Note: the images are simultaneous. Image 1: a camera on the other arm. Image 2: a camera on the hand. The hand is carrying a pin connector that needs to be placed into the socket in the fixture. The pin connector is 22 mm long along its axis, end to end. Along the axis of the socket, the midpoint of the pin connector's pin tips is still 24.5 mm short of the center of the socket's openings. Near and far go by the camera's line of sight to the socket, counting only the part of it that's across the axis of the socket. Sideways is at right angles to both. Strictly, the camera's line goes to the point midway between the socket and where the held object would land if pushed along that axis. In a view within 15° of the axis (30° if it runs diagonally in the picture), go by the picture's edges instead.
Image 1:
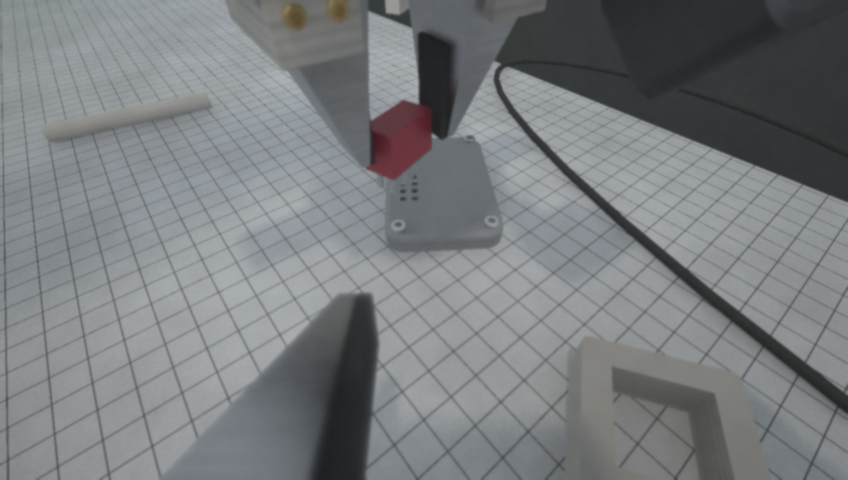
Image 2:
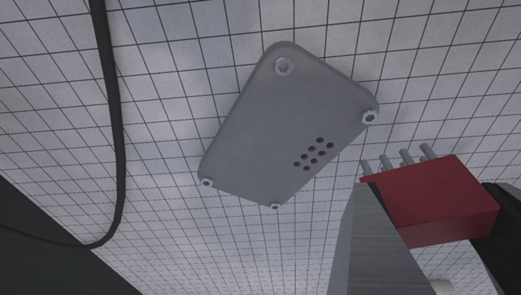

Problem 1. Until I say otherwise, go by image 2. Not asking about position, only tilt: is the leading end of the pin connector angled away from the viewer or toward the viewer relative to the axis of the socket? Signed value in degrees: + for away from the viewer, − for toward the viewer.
0
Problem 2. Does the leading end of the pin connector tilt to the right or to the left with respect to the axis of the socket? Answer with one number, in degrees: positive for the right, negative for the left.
0
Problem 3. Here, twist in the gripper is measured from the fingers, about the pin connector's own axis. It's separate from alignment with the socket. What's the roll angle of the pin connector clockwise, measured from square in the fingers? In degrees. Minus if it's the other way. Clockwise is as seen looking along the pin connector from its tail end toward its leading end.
-23
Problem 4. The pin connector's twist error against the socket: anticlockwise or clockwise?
The twist error is clockwise.
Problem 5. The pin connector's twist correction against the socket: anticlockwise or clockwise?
The twist correction is anticlockwise.
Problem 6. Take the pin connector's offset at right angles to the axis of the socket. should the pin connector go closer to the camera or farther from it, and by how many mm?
farther from the camera, 12.3 mm
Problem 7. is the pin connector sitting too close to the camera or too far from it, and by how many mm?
too close to the camera, 12.3 mm
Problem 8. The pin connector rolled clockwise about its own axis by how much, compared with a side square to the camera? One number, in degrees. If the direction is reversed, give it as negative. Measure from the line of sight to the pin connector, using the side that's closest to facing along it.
15
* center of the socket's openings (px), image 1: (408, 187)
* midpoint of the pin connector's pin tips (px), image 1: (401, 177)
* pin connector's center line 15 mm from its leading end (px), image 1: (398, 137)
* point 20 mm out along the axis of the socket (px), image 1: (406, 147)
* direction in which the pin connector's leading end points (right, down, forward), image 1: [0.01, 0.70, 0.72]
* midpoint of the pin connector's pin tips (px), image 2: (393, 160)
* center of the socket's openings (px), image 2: (313, 155)
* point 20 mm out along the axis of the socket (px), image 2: (322, 195)
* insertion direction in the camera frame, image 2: [0.00, -0.66, 0.75]
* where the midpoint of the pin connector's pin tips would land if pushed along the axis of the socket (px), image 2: (364, 111)
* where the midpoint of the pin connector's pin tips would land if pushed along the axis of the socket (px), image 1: (404, 228)
